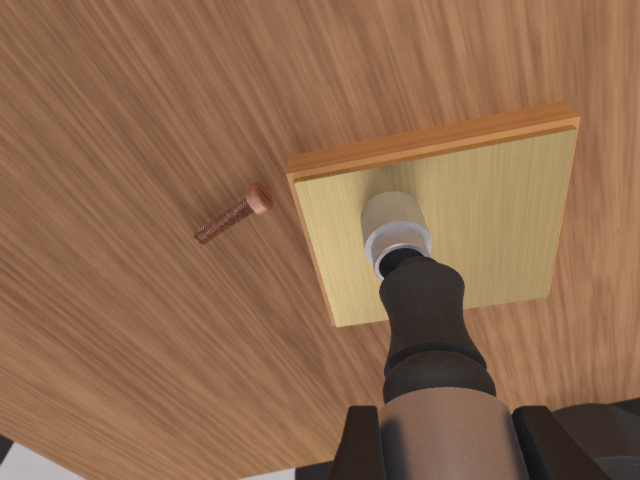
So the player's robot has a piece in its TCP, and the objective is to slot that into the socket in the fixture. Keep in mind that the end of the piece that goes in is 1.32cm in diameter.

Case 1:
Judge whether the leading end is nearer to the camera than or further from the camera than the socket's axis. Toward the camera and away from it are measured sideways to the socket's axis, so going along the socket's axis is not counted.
nearer
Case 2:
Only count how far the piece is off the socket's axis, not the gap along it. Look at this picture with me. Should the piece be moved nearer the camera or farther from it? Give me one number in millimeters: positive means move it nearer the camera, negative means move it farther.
-1.9 mm
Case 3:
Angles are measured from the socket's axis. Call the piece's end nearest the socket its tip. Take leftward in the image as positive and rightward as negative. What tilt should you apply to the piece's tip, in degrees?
4.5°
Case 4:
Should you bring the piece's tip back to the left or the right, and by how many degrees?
The left, 4.5°
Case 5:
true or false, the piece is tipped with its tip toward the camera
true
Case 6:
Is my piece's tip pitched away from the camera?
No.
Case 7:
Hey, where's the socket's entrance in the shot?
[402, 266]
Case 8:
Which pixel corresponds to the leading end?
[418, 272]
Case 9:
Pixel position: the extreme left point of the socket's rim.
[380, 271]
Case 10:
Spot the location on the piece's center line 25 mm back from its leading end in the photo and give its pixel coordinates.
[430, 347]
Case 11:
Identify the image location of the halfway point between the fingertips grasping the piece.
[439, 426]
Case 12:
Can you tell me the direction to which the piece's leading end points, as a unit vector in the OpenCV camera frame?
[0.06, -0.66, 0.75]
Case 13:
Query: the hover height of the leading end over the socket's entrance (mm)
5.9
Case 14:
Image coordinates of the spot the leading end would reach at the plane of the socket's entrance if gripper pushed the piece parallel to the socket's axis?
[414, 258]
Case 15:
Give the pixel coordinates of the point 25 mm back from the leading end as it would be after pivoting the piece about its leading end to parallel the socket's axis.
[438, 344]
